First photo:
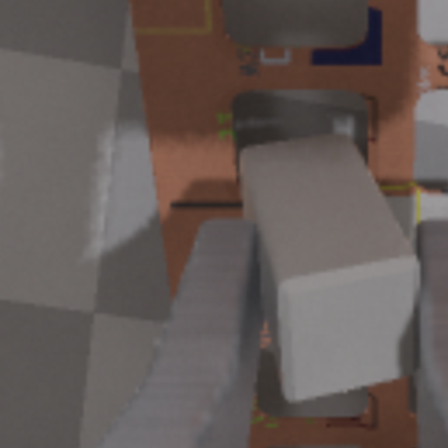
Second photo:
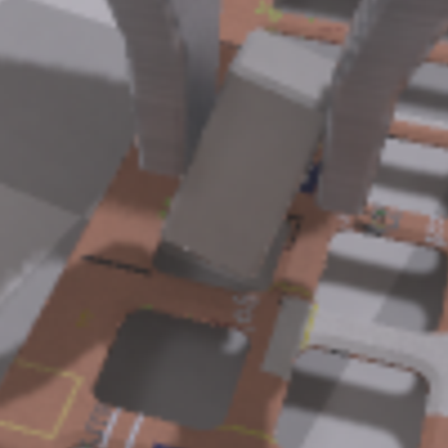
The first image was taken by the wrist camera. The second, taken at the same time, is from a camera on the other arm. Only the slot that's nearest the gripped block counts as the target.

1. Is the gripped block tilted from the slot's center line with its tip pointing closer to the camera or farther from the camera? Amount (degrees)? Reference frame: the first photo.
13° farther
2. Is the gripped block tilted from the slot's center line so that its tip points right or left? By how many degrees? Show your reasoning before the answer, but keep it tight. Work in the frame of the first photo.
Tip at [297, 185]
20 mm back along its center line: [334, 282]
If it were straight, that would be at [283, 317]
The difference has a component of 46.2 px right
At about 9.49 px/mm, that's 46.2 / 9.49 = 4.9 mm
Its back end leans asin(4.9 / 20) = 14° that way, so its tip points left
Final answer: 14° left
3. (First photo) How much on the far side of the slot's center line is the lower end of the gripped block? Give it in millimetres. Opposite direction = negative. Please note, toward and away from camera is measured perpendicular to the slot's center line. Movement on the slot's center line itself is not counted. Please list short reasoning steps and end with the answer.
The first photo: tip at [297, 185], slot at [300, 148]
The second photo: tip at [215, 236], slot at [223, 237]
Let g be the gap along the axis, d the offset away from the first photo's camera, and s the offset to the right in the first photo
s ≈ 0.1 mm
In the first photo it looks 4.6 mm out along the axis: 0.65 g + 0.76 d = 4.6
In the second photo it looks 0.1 mm out along the axis: 0.72 g - 0.65 d - 0.24 s = 0.1
Solving: g = 3.2 mm, d = 3.3 mm
Final answer: 3.3
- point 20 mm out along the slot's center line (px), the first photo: [287, 270]
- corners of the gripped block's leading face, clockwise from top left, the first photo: [245, 150], [342, 135], [346, 219], [252, 236]
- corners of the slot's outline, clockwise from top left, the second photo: [183, 186], [295, 211], [267, 294], [145, 265]
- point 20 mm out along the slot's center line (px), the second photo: [229, 126]
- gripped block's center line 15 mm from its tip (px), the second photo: [255, 150]
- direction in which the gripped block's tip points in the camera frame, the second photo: [-0.35, 0.81, 0.46]
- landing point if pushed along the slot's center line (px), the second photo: [214, 253]
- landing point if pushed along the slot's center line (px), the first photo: [299, 168]
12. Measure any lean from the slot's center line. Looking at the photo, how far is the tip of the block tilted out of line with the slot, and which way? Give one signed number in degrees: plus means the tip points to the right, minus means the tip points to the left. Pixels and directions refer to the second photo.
-18°
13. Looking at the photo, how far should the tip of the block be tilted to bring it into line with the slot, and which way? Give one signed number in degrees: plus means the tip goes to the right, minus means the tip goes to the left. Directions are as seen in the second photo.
18°
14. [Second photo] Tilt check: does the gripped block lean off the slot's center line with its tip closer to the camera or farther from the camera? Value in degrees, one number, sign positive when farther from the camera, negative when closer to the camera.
-8
